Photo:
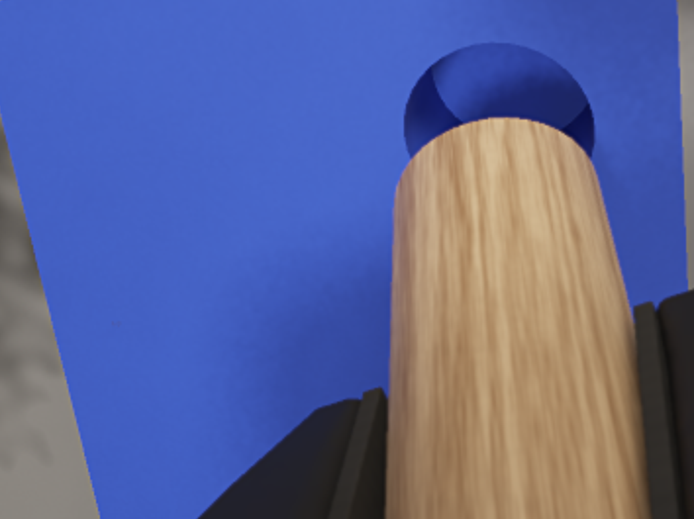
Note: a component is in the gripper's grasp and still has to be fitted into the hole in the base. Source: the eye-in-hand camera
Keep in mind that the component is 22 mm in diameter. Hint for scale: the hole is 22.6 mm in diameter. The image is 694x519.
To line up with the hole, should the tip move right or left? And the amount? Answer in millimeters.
left, 1.2 mm
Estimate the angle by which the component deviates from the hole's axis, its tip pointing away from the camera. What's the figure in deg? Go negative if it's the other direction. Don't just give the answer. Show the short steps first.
Tip at x=496, y=190
30 mm back along its center line: x=522, y=428
If it were straight, that would be at x=454, y=387
The difference has a component of 33.9 px away from the camera
At about 10.05 px/mm, that's 33.9 / 10.05 = 3.4 mm
Its tail end leans asin(3.4 / 30) = 7° that way, so its tip points toward the camera
=> -7
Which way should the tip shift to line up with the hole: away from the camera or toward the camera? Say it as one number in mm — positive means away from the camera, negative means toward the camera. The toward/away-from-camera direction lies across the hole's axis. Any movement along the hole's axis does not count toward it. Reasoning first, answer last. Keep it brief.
Tip at x=496, y=190, hole at x=498, y=131
Gap along the axis ≈ 9.7 mm
Pushed straight in, it lands at x=505, y=147
Its miss has a component of 13.8 px away from the camera
Scale that way ≈ 7.62 px/mm
Offset = 13.8 / 7.62 = 1.8 mm
=> -1.8
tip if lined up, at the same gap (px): x=489, y=173
